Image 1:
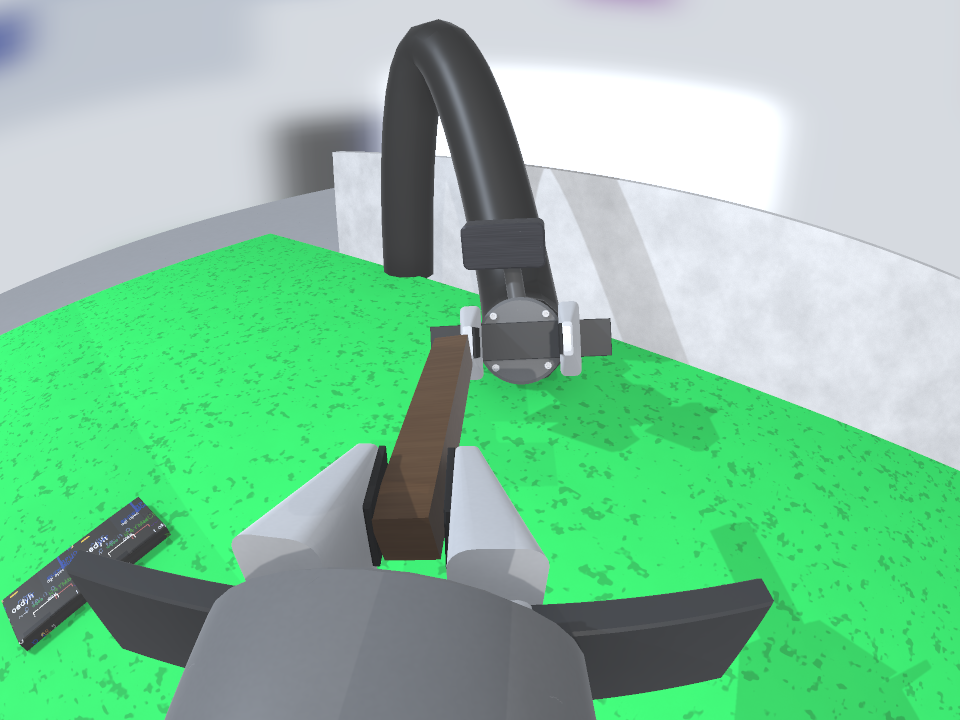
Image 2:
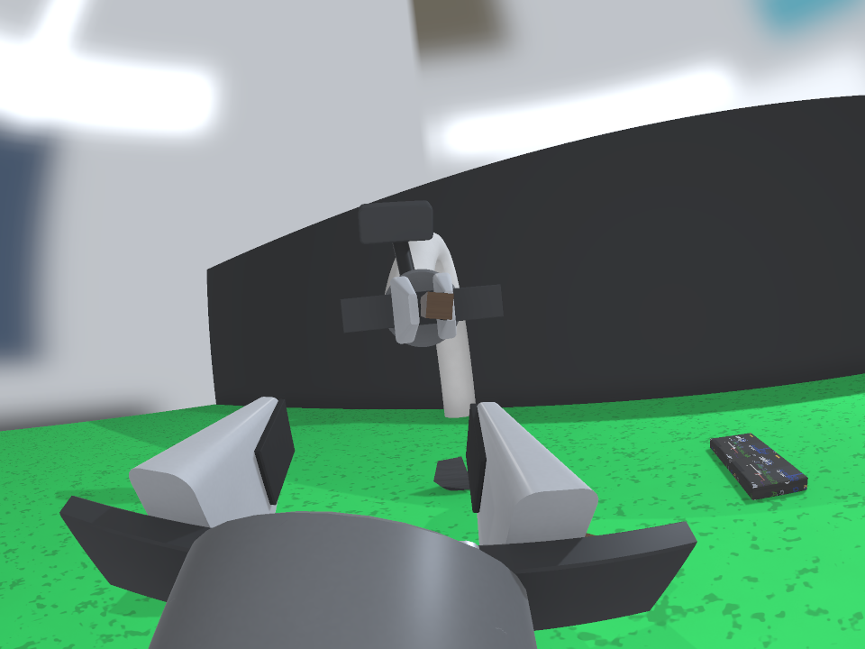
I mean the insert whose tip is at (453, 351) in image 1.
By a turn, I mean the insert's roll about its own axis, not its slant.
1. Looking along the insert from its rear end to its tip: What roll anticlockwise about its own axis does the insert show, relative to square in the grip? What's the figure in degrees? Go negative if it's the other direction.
9.6
